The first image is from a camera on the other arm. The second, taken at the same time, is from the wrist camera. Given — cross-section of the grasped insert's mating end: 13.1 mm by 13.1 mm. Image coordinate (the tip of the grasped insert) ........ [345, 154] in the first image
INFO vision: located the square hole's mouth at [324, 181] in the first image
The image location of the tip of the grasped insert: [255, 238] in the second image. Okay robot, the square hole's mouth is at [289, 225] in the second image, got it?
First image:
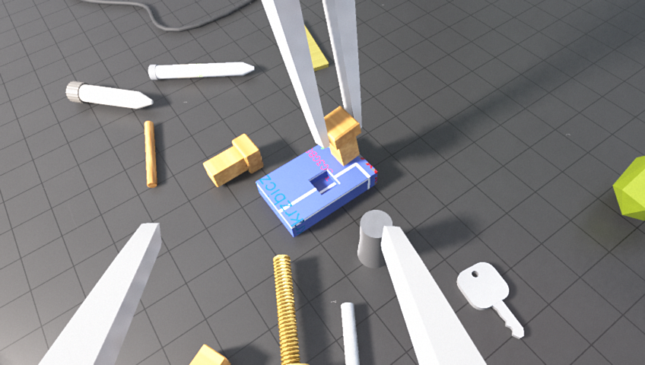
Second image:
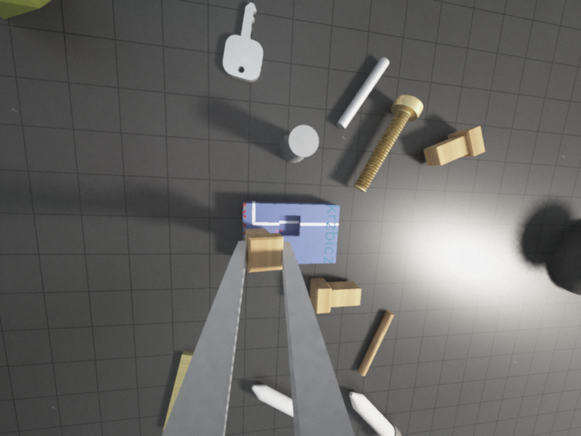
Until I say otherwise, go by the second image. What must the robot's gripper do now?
Swing the grasped insert's tail end 9° to the left, pivoting on its leading end. Shift the grasped insert 23.4 mm to the right and 7.2 mm toward the top of the picture. Then push it straight in.
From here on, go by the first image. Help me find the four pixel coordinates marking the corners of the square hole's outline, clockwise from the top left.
[308, 180], [326, 168], [340, 183], [321, 195]
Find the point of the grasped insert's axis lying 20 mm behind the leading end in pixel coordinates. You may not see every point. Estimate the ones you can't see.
[341, 136]
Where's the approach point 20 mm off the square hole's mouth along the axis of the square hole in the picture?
[322, 162]
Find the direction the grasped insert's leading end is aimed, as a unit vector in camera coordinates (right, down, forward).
[0.19, 0.49, 0.85]
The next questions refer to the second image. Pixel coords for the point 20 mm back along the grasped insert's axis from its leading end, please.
[260, 246]
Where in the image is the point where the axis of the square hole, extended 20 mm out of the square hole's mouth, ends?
[295, 232]
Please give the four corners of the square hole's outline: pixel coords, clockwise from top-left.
[279, 215], [300, 215], [299, 236], [278, 236]
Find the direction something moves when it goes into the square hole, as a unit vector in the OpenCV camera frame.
[-0.16, -0.17, 0.97]
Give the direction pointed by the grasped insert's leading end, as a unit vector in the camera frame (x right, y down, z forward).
[-0.31, -0.17, 0.94]
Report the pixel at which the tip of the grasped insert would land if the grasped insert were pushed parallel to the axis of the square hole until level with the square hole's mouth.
[255, 237]
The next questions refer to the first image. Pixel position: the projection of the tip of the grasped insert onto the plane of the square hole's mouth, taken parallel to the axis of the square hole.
[345, 155]
